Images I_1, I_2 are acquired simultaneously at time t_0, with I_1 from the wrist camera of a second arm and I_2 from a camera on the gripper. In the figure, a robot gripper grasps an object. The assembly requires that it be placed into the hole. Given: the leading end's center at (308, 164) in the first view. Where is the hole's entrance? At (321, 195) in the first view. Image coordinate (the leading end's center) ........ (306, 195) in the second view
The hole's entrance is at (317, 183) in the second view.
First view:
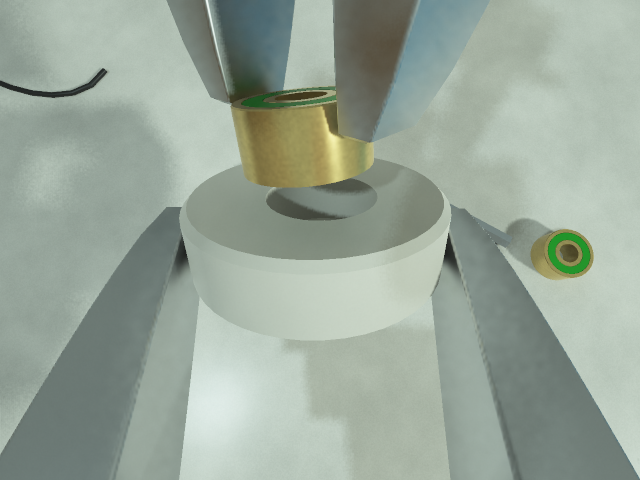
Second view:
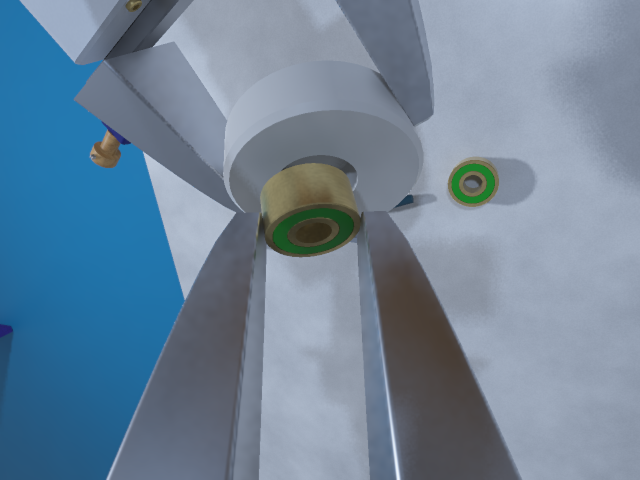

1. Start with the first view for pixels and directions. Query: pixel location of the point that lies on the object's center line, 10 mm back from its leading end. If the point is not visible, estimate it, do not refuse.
(303, 116)

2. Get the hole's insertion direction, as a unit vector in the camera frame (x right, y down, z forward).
[0.02, 0.86, 0.51]

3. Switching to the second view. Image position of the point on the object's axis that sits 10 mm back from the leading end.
(311, 222)

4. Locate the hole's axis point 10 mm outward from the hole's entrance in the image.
(319, 207)

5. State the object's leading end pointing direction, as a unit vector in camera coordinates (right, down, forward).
[-0.18, -0.84, 0.51]

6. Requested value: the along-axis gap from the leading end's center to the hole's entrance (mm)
12 mm

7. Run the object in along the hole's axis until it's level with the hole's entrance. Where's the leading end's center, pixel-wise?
(303, 165)

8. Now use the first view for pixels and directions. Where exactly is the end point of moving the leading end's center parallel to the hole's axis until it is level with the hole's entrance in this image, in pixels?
(310, 213)

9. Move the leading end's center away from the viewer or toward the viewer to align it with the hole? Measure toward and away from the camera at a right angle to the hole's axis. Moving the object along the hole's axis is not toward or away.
Away

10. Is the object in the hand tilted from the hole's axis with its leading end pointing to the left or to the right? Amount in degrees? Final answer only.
Right, 4.4°

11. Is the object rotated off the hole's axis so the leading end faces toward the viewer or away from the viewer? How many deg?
Toward, 2.0°

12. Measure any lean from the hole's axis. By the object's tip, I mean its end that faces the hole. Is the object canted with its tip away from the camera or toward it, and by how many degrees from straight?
Tip toward the camera, 2.0°

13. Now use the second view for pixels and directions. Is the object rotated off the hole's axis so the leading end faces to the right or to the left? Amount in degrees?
Left, 4.8°

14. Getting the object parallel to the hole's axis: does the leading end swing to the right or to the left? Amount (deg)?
Right, 4.8°
